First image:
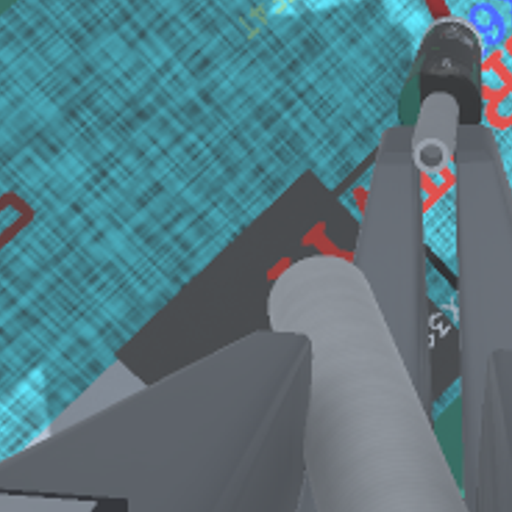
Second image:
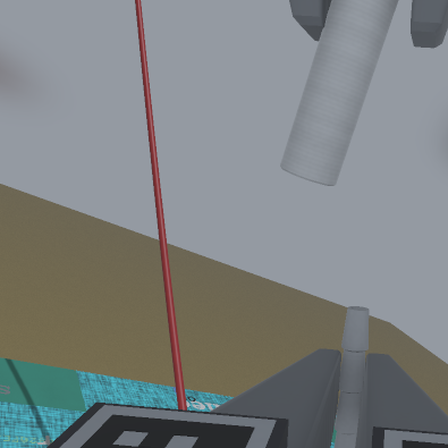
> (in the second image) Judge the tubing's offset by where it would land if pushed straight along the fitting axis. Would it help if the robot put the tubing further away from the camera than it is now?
Yes
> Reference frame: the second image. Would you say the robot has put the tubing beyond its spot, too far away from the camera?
No
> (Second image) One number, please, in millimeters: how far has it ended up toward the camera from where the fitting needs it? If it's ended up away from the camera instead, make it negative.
+7.9 mm
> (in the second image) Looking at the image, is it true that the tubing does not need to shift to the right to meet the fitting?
No
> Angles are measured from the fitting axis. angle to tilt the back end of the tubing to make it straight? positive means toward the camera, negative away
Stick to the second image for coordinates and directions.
-9.3°
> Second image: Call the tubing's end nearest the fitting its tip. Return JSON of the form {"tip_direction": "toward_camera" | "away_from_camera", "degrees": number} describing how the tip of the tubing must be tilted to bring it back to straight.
{"tip_direction": "toward_camera", "degrees": 9.3}
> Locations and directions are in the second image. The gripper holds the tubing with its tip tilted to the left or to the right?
The tip is tilted to the left.
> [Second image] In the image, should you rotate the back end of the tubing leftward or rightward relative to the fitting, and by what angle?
Leftward, 13.9°
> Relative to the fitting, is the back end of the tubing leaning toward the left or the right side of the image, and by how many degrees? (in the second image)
Toward the right side, 13.9 degrees
